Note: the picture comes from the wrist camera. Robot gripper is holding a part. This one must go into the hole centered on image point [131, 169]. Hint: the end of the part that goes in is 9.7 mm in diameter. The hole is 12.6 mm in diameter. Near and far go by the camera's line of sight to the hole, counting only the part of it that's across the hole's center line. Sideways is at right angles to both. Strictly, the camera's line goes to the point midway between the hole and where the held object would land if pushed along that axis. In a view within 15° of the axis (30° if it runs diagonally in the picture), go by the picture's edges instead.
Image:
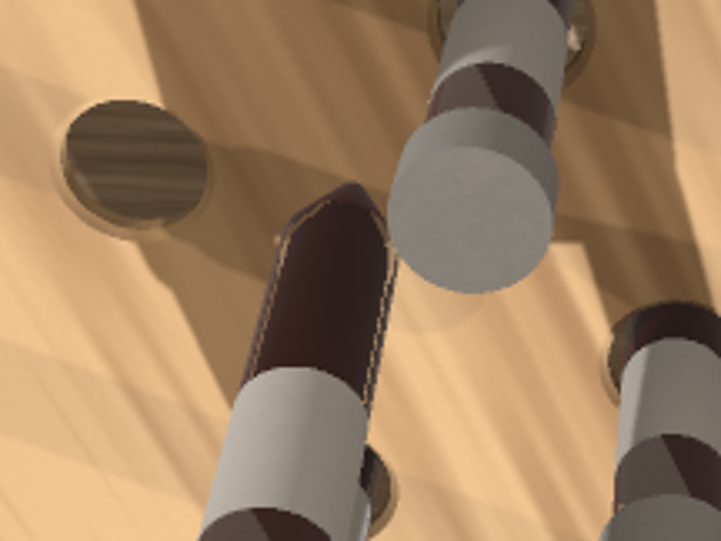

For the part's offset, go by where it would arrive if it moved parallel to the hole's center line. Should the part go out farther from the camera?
Yes
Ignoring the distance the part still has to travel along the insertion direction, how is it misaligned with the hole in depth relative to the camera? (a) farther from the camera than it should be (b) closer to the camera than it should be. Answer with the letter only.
b
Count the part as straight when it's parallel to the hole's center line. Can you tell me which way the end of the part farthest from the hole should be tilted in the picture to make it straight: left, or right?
Left
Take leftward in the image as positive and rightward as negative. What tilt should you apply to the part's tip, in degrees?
-3°
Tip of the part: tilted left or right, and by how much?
Left by 3°
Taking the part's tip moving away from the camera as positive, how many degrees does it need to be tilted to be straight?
4°
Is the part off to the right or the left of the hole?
It's off to the right.
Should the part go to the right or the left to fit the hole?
It should go to the left.
